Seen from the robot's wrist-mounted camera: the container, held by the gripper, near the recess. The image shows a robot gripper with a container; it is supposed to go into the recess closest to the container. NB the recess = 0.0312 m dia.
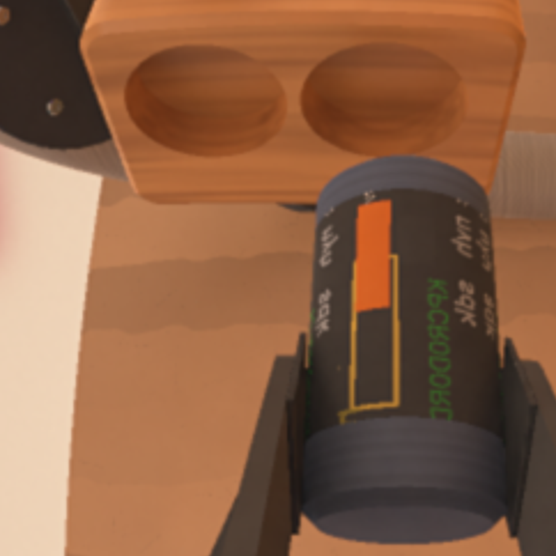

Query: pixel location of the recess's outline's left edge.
(300, 105)
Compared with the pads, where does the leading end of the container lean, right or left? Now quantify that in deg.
0°
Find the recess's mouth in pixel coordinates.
(384, 104)
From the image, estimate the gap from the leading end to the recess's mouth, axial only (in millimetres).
23 mm
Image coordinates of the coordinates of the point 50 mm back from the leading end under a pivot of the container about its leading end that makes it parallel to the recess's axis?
(404, 490)
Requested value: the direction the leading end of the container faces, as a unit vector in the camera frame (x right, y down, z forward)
[0.01, -0.94, 0.34]
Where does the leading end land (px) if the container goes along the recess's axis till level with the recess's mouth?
(402, 105)
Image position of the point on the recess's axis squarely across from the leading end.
(383, 200)
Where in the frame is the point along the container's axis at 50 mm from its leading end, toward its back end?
(404, 491)
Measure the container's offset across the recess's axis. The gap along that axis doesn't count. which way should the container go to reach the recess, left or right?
left
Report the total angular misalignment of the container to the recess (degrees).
0°
